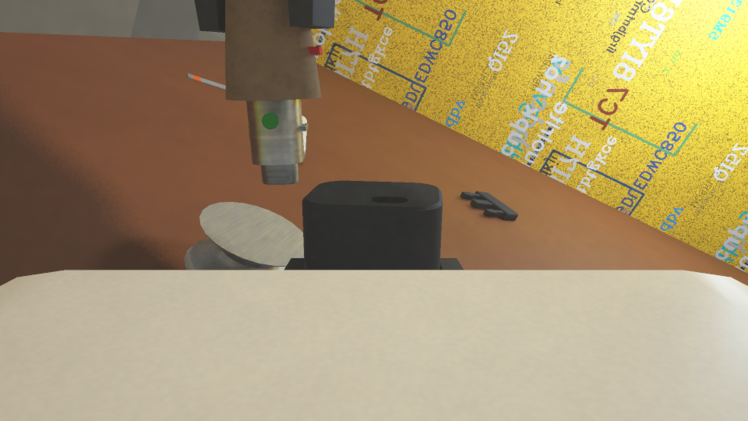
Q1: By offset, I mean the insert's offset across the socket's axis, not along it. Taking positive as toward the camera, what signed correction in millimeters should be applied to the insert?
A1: +6.4 mm

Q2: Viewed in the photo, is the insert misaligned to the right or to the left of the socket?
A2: Left

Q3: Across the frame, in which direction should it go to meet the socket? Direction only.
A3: right

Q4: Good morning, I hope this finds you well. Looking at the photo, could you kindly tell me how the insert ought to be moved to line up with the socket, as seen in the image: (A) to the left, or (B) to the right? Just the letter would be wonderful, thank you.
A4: B
